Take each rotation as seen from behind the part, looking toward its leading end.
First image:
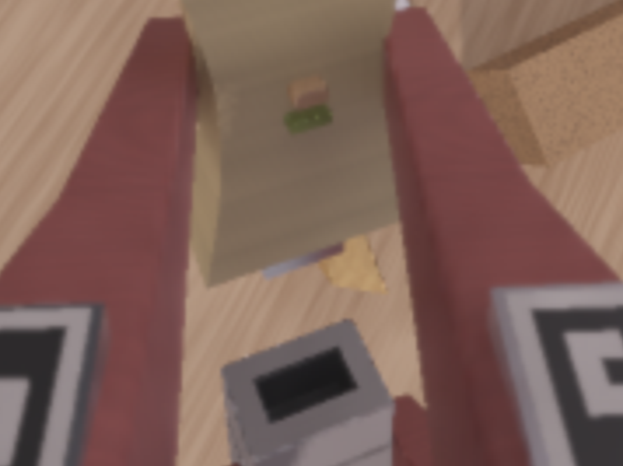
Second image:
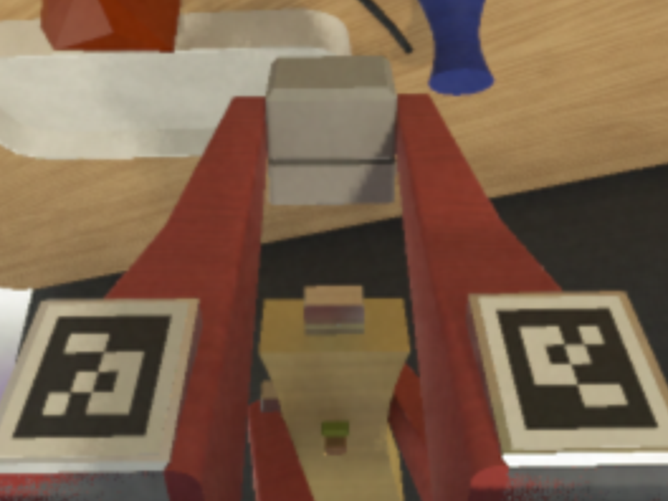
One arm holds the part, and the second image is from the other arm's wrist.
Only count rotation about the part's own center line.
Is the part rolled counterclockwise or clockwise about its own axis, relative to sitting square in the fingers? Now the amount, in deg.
Counterclockwise, 20°
